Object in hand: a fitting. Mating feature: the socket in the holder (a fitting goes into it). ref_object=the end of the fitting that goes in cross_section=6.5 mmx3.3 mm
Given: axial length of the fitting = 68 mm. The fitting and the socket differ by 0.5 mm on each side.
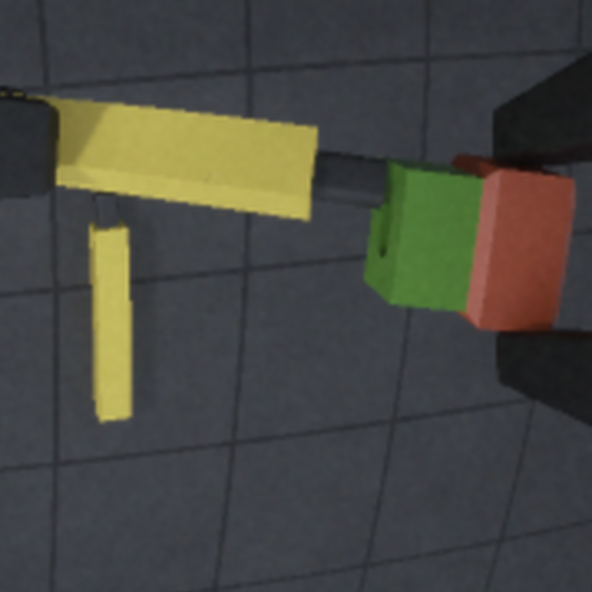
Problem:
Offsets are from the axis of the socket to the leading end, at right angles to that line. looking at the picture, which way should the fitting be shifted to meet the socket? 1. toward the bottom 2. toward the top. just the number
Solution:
1
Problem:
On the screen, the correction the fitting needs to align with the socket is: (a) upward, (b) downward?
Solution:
(b) downward
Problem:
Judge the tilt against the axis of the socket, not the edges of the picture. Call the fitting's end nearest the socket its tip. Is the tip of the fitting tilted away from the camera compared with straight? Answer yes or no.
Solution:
no
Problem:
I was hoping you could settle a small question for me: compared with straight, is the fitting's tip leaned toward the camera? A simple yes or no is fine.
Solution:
Yes
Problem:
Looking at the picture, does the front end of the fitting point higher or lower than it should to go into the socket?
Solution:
lower
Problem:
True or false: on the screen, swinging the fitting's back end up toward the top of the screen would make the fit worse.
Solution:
True
